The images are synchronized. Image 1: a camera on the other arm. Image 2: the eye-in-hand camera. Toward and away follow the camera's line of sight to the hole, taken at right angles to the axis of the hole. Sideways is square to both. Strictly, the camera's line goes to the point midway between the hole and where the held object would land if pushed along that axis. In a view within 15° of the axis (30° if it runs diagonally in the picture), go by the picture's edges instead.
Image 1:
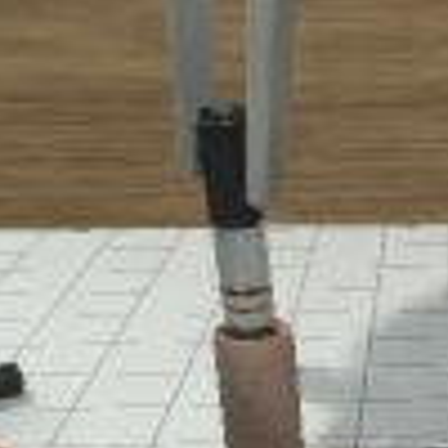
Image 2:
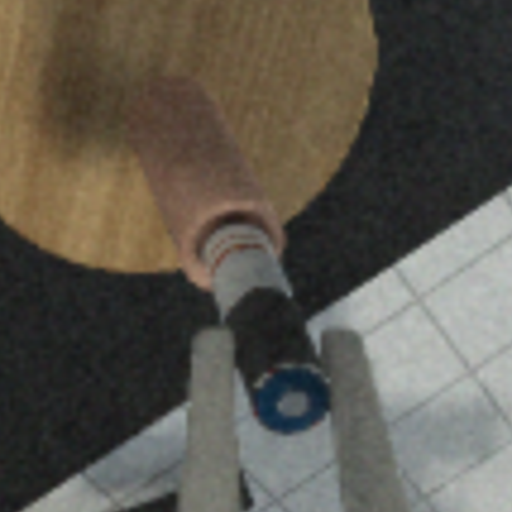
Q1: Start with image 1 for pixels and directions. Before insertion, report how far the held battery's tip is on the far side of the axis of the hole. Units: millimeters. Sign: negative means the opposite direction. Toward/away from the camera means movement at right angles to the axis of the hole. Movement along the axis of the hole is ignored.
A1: -0.2
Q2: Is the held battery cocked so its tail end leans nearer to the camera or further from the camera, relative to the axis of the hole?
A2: Nearer
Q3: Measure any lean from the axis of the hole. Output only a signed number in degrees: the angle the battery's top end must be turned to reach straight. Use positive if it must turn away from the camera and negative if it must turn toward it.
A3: 10
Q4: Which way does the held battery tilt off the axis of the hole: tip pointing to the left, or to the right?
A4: Right
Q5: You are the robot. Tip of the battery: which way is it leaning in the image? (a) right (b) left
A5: a
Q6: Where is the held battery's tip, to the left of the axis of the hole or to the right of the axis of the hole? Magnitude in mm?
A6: 0.2 mm left
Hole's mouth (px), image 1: [252, 329]
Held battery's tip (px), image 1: [250, 317]
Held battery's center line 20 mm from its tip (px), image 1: [238, 229]
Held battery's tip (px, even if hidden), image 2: [237, 254]
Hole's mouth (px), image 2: [232, 247]
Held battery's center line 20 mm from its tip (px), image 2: [259, 314]
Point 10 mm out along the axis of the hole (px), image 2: [249, 282]
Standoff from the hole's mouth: 2.8 mm
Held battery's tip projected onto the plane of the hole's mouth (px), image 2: [232, 245]
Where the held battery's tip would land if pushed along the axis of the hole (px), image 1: [251, 330]
